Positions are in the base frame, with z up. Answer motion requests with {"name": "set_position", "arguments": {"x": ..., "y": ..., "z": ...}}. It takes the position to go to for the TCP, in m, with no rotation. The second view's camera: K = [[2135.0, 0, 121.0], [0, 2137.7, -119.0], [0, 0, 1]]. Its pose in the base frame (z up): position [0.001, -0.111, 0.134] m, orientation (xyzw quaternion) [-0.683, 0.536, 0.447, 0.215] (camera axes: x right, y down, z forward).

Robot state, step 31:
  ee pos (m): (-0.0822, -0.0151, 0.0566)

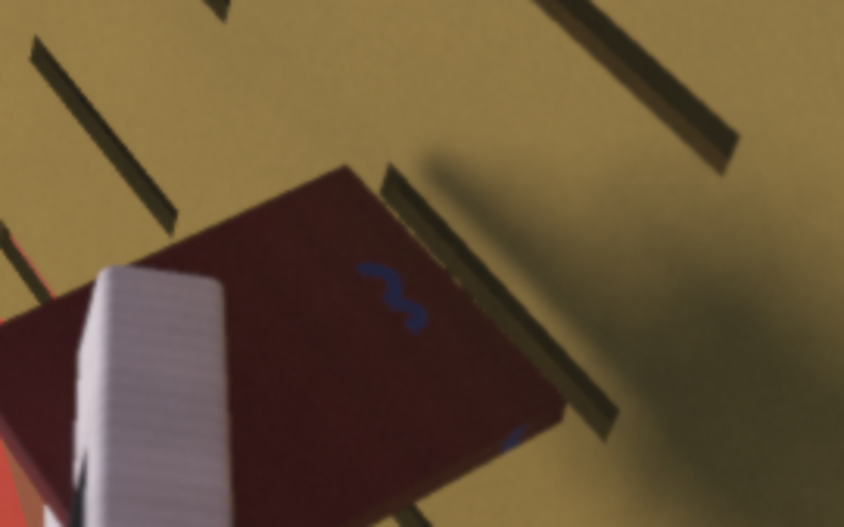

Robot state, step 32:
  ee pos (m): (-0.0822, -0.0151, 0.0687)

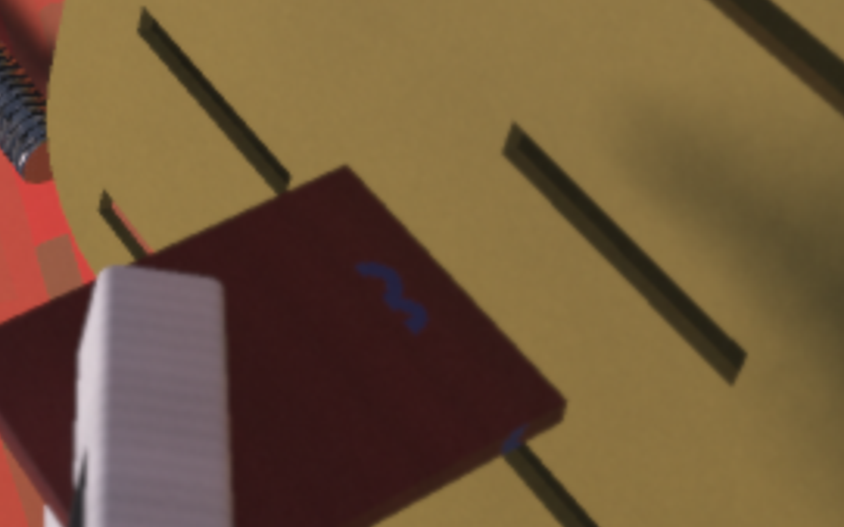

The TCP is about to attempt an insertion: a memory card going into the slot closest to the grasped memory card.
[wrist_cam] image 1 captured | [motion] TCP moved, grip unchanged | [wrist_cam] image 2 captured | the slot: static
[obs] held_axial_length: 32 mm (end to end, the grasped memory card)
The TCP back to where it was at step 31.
{"name": "set_position", "arguments": {"x": -0.0822, "y": -0.0151, "z": 0.0566}}
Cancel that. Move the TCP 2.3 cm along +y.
{"name": "set_position", "arguments": {"x": -0.0822, "y": 0.0079, "z": 0.0687}}
